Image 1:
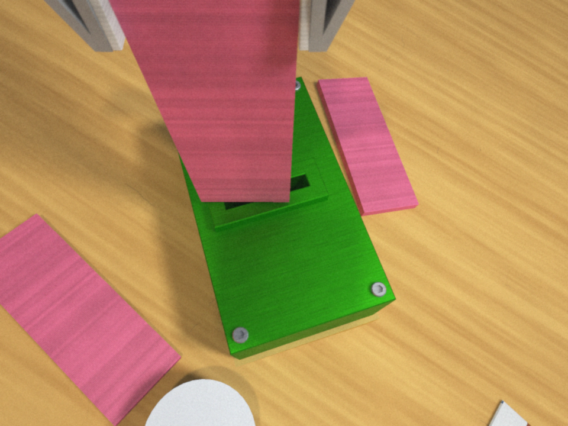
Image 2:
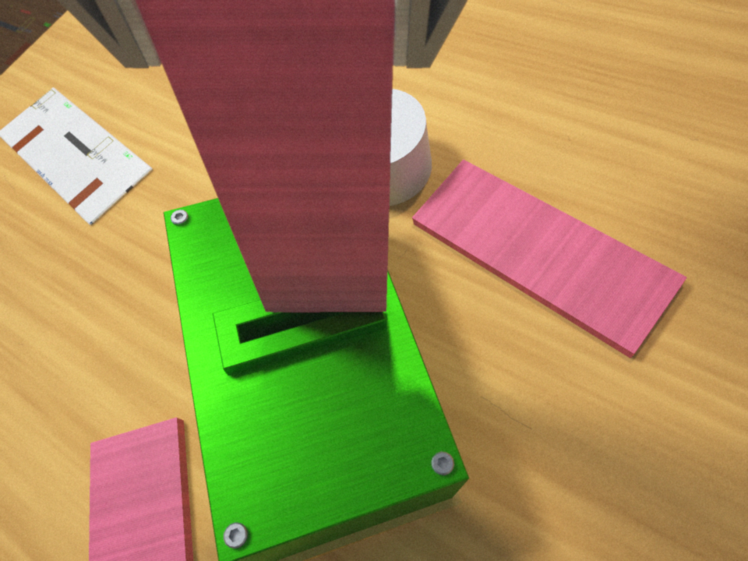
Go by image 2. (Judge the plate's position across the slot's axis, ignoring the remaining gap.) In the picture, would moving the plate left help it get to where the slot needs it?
Yes

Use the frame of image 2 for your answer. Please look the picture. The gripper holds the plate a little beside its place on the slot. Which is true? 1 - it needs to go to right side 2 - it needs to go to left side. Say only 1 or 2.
2

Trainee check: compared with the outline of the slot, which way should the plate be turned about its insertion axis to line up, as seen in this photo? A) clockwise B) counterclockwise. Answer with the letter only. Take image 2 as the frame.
B

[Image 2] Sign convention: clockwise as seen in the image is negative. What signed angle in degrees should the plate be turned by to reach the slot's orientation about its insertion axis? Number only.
18
